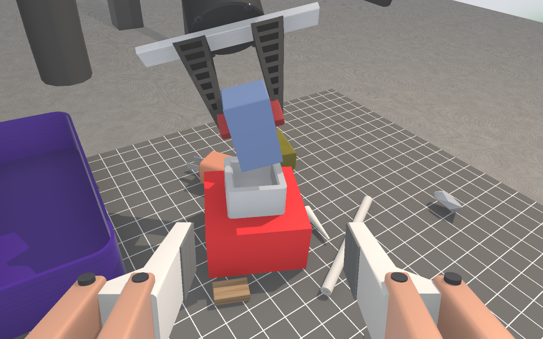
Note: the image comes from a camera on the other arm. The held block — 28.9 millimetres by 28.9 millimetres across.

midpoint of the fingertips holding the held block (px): (253, 129)
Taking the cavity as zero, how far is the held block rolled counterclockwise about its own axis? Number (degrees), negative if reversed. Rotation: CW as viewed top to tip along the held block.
0
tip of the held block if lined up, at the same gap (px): (254, 150)
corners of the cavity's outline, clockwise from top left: (231, 161), (271, 158), (278, 183), (234, 186)
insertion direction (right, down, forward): [-0.04, 0.80, 0.60]
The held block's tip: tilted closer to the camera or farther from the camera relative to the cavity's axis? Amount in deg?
farther, 1°
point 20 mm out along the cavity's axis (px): (254, 150)
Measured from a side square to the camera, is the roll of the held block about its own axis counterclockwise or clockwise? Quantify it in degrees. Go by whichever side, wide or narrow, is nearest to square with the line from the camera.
clockwise, 1°
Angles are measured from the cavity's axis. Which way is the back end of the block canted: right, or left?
It's canted left.
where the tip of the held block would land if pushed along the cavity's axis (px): (259, 176)
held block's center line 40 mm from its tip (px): (247, 106)
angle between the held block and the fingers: 54°
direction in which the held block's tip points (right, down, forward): [0.19, 0.77, 0.61]
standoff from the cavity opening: 19.2 mm
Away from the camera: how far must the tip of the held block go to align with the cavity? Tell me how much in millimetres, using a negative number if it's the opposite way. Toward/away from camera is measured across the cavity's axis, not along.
5.8
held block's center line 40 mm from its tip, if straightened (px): (261, 104)
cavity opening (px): (254, 172)
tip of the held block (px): (259, 155)
